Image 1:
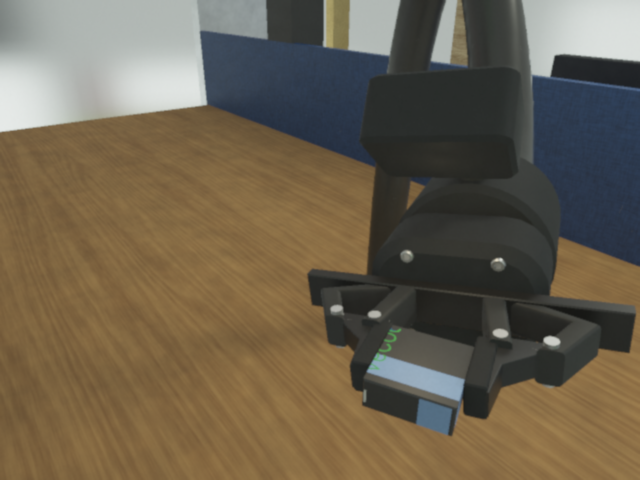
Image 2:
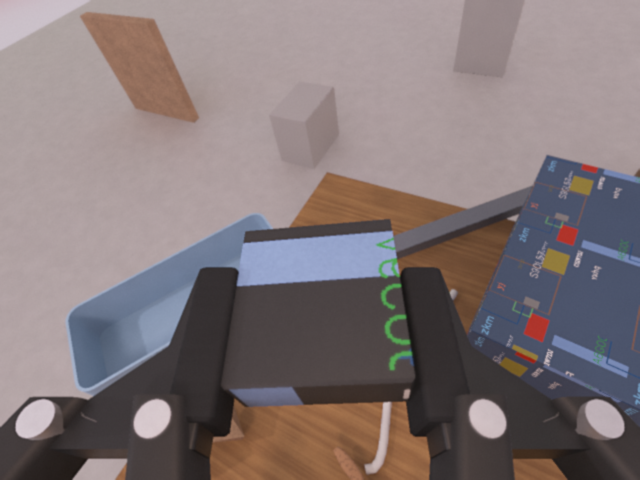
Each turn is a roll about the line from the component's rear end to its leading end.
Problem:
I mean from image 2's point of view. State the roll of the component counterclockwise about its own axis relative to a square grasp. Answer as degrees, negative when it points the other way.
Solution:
8
